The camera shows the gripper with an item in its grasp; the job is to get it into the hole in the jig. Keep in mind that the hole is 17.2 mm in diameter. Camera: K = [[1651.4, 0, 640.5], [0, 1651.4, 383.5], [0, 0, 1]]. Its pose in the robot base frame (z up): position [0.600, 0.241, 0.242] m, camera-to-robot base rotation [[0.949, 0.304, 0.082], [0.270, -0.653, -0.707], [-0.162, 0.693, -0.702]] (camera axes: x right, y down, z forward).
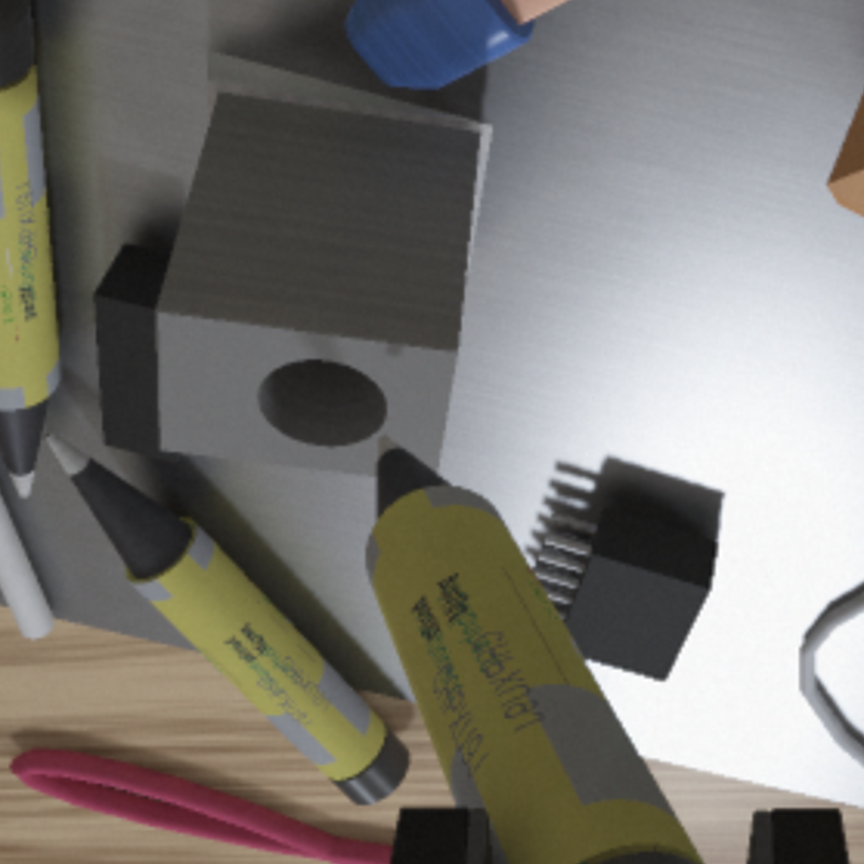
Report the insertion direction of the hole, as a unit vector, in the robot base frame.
[-0.17, -0.01, -0.99]

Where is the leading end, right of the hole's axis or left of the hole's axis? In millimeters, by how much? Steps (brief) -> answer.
Leading end at [384, 441], hole at [322, 404]
Gap along the axis ≈ 6.8 mm
Pushed straight in, it lands at [389, 402]
Its miss has a component of 65.7 px right
Scale that way ≈ 7.6 px/mm
Offset = 65.7 / 7.6 = 8.6 mm
Final answer: right, 8.6 mm

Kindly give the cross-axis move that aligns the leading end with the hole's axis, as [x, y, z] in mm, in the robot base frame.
[-8.4, -2.7, 1.5]

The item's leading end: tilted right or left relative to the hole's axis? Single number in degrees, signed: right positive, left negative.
-13

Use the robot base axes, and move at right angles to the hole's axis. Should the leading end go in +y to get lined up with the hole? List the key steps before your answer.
Move right ≈ -8.6 mm, along [0.98, 0.05, -0.17]
Move away from the camera ≈ 2.3 mm, along [0.05, -1.00, 0.01]
y: -8.6 × 0.05 + 2.3 × -1.0 = -2.7 mm
Final answer: no

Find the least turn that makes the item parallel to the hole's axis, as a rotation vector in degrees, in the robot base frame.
[28, -12, -5]

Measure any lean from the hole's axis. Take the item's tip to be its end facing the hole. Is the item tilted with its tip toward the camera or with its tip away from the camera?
It's tilted 28° with its tip away from the camera.

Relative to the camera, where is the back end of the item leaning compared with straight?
Toward the camera

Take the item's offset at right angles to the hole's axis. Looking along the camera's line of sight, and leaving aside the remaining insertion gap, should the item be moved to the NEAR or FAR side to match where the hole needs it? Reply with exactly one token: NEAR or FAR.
FAR

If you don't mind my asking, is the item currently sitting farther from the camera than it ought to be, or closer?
closer

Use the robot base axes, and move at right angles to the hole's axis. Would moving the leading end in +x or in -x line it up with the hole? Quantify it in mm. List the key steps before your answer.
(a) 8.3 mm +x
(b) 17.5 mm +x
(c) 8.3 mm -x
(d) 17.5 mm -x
Move right ≈ -8.6 mm, along [0.98, 0.05, -0.17]
Move away from the camera ≈ 2.3 mm, along [0.05, -1.00, 0.01]
x: -8.6 × 0.98 + 2.3 × 0.05 = -8.3 mm
Final answer: c
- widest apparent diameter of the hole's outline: 130 px
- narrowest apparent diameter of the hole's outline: 85 px
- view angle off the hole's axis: 48°
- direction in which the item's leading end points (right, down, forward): [-0.32, -0.35, 0.88]
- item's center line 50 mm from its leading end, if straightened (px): [336, 782]
